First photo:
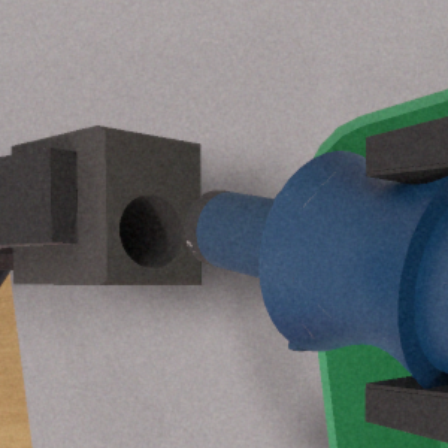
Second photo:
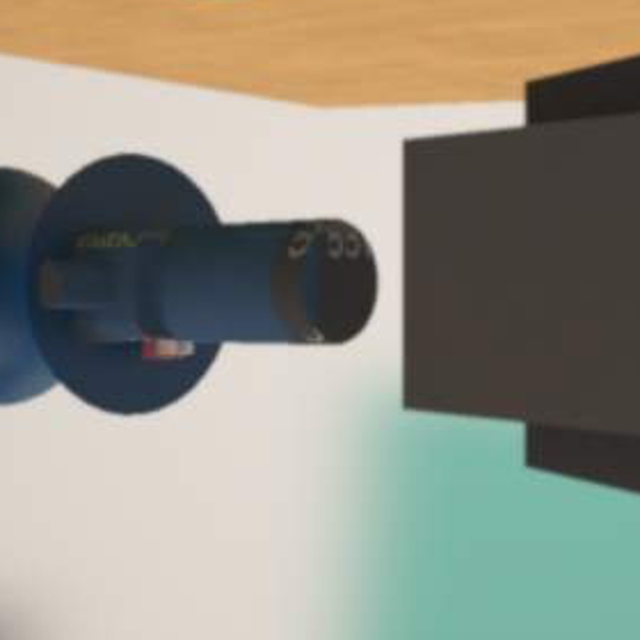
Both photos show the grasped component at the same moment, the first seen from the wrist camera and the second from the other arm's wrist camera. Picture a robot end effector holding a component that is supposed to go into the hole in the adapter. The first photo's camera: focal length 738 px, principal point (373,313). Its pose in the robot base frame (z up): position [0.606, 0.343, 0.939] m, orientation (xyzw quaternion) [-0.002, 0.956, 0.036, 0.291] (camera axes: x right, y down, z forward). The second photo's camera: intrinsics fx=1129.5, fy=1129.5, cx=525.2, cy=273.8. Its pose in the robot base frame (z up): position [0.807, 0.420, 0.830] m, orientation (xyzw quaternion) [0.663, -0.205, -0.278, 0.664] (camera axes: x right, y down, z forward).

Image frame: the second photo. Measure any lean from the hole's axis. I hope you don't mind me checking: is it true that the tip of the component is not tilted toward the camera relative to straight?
Yes

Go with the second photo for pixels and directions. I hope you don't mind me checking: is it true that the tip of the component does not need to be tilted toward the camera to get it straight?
No

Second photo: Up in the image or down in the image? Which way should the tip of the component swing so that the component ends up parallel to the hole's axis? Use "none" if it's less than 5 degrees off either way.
none
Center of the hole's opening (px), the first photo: (152,231)
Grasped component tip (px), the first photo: (214,227)
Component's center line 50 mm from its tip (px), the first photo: (420,272)
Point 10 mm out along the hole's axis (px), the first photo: (181,229)
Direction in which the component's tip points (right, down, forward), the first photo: [-0.75, -0.21, 0.63]
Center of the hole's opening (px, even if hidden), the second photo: (475,283)
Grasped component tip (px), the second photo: (341,281)
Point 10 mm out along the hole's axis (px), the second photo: (405,282)
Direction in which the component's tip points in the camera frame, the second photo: [0.87, -0.01, -0.50]
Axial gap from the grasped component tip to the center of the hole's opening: 20 mm
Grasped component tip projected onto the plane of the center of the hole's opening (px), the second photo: (475,282)
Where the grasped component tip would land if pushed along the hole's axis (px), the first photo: (152,231)
